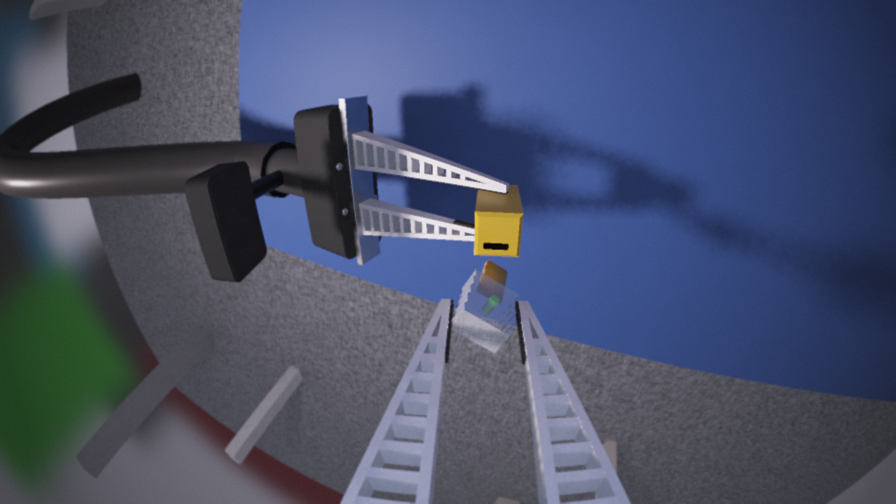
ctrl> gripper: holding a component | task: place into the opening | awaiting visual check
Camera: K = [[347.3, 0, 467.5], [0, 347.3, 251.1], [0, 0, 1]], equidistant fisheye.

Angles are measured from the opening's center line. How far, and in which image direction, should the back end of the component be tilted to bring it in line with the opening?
7° to the right
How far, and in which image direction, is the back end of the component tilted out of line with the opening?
7° to the left
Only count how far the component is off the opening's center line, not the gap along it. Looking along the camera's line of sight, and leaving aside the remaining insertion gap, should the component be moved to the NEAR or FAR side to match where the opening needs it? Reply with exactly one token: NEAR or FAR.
NEAR
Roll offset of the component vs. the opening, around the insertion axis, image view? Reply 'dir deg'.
cw 29
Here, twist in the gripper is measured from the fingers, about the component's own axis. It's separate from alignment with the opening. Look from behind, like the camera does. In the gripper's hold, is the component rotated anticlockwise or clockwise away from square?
It's rotated clockwise by 29 degrees.
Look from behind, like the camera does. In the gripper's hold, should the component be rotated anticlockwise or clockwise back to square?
It should be rotated anticlockwise by 29 degrees.
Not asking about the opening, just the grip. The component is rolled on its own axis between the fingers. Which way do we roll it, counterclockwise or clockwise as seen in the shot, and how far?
Counterclockwise, 29°
